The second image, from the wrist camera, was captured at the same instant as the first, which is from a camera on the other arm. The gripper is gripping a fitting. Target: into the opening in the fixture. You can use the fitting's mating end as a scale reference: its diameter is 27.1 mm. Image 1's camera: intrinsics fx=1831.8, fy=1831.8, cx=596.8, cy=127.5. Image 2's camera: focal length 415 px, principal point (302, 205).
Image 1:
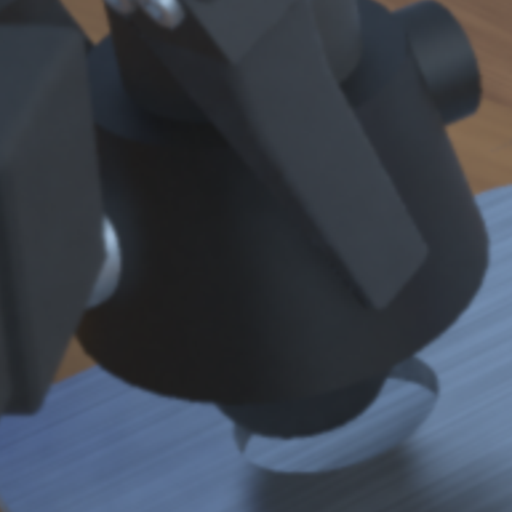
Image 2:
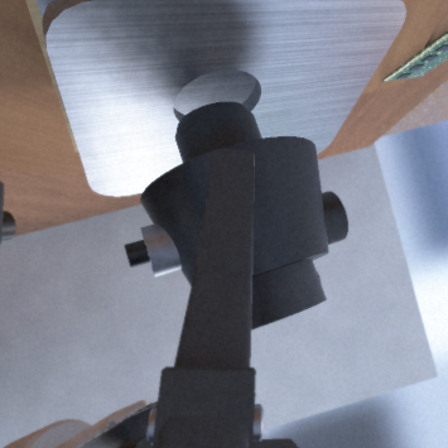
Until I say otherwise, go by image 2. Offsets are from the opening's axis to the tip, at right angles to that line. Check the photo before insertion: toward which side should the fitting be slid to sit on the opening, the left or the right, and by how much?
The right, 4 mm
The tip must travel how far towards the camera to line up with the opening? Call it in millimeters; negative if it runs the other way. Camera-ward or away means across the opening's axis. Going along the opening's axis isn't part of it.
-1
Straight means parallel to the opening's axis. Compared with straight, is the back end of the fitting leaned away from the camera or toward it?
Away from the camera
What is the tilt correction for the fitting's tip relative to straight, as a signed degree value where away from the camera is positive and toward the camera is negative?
+9°
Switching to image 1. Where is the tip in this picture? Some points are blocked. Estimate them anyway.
(302, 383)
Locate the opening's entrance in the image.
(336, 407)
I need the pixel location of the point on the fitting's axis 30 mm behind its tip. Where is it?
(271, 213)
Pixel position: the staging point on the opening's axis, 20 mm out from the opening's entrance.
(304, 292)
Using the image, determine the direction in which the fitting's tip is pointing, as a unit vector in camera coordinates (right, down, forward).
[0.06, 0.84, 0.54]
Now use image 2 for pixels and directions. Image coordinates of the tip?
(212, 120)
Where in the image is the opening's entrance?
(218, 101)
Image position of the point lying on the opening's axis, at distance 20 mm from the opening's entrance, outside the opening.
(237, 150)
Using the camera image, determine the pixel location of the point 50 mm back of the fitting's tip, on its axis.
(260, 262)
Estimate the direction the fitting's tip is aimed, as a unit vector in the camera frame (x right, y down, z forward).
[-0.34, -0.92, 0.17]
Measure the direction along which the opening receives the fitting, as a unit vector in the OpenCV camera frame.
[-0.37, -0.87, 0.32]
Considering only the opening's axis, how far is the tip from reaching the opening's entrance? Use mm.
7 mm
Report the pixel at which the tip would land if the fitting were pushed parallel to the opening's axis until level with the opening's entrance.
(207, 104)
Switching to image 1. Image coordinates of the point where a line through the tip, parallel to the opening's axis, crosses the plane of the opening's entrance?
(313, 421)
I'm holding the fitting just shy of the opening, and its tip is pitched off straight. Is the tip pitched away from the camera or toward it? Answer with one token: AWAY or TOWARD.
AWAY
